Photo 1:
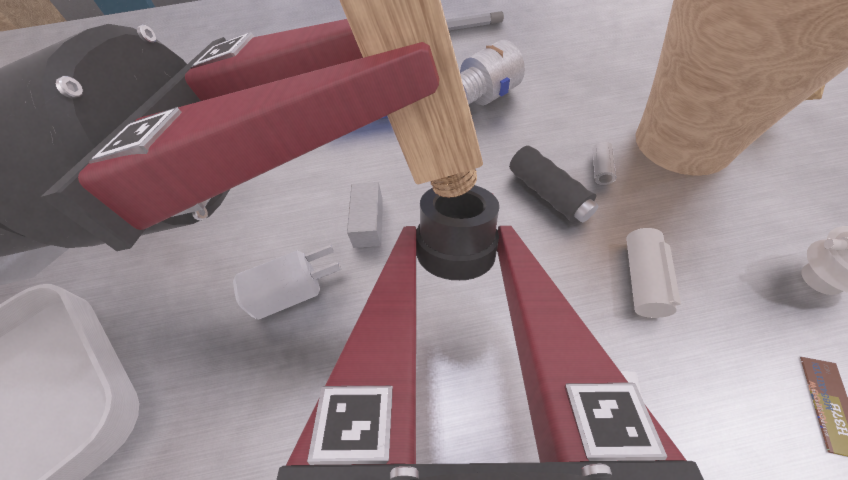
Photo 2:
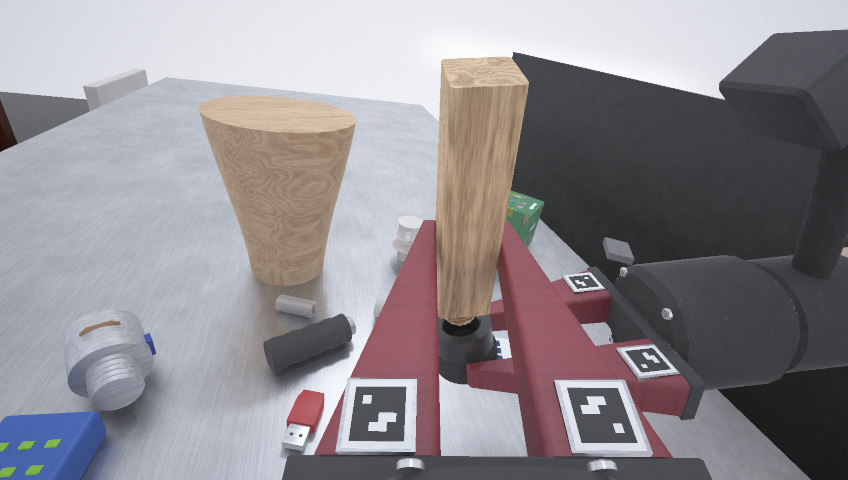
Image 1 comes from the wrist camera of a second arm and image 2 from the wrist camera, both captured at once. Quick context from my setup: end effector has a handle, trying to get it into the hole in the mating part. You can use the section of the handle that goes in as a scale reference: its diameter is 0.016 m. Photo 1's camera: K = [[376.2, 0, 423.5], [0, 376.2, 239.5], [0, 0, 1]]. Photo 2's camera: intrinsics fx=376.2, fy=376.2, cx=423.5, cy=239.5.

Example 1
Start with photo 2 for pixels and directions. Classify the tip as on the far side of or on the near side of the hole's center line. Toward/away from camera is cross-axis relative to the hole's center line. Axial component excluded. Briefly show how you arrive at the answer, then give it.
Photo 2: tip at [458, 311], hole at [460, 322]
Photo 1: tip at [455, 182], hole at [459, 203]
Let g be the gap along the axis, d the offset away from photo 2's camera, and s the offset to the right in photo 2
s ≈ -0.1 mm
In photo 2 it looks 5.1 mm out along the axis: 0.77 g + 0.64 d = 5.1
In photo 1 it looks -1.9 mm across the axis (right is positive): 1.0 d + 0.07 s = -1.9
Solving: g = 8.2 mm, d = -1.9 mm
Answer: Near side
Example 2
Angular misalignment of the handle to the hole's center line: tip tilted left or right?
Left
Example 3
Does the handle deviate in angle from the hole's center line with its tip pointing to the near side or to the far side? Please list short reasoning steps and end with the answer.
If it were straight, the handle would be seen about 52° from end-on
It's seen about 35° from end-on
Its tail end leans 52 - 35 = 17° to the near side, so its tip points to the far side
Answer: Far side
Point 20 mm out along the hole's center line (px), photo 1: [463, 150]
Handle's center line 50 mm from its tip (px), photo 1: [404, 30]
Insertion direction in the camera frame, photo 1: [0.00, 0.77, 0.63]
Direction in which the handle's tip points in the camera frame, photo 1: [0.31, 0.65, 0.70]
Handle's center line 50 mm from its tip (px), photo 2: [466, 230]
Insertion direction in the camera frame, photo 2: [0.16, 0.88, 0.45]
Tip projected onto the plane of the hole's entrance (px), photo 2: [460, 325]
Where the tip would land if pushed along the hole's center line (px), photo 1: [454, 202]
